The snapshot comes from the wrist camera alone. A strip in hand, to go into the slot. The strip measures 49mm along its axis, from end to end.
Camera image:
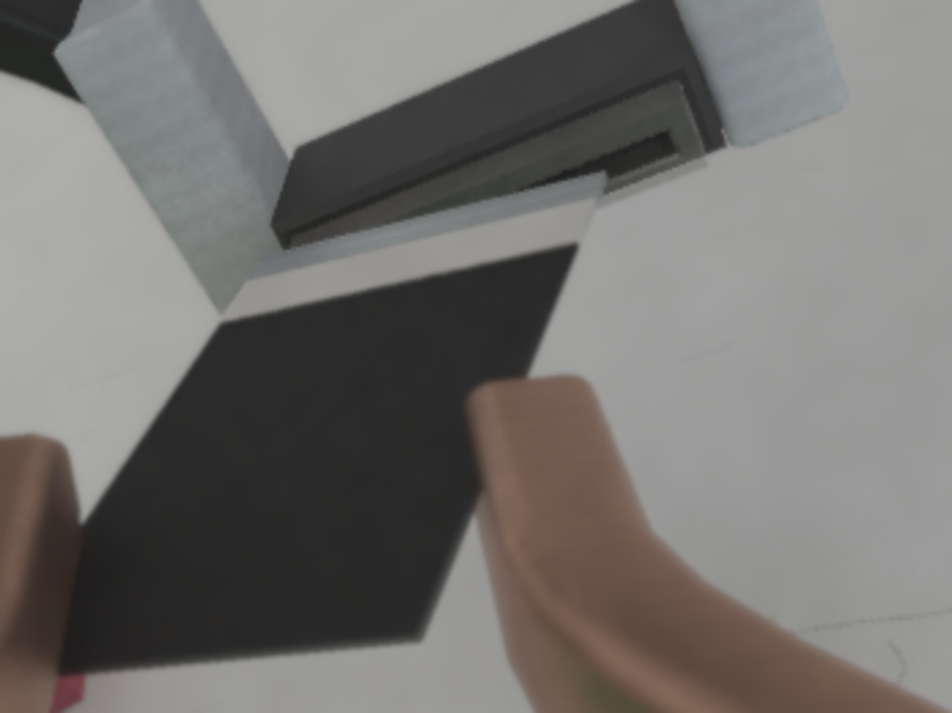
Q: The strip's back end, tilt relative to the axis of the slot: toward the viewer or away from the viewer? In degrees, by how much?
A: away, 6°

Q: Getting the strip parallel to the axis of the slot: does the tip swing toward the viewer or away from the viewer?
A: away

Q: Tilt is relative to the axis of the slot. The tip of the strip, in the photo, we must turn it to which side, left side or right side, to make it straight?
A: left

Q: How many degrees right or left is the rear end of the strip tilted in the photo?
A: 11° left.

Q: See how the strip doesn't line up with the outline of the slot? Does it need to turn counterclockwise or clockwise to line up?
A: counterclockwise

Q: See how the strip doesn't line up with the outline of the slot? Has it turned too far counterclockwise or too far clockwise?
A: clockwise

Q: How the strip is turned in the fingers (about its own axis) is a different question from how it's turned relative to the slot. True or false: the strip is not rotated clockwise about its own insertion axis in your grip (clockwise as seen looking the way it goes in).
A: True

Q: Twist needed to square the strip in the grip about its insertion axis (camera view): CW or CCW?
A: CW

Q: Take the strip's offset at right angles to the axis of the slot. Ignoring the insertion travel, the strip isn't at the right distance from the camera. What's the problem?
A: It's too close to the camera.

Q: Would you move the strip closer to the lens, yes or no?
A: No

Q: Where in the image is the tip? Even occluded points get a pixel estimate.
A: [425, 219]

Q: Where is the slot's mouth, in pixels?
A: [488, 216]

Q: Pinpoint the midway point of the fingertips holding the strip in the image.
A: [268, 461]

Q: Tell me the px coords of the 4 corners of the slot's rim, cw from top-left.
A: [313, 273], [668, 131], [677, 154], [324, 294]

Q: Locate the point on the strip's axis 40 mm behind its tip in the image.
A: [237, 558]

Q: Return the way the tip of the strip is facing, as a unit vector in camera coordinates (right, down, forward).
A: [0.35, -0.59, 0.73]

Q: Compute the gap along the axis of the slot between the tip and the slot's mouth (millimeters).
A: 5 mm

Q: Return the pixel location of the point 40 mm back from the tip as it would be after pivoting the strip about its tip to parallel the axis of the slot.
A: [383, 523]

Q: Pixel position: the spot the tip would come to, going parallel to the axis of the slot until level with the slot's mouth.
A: [429, 192]
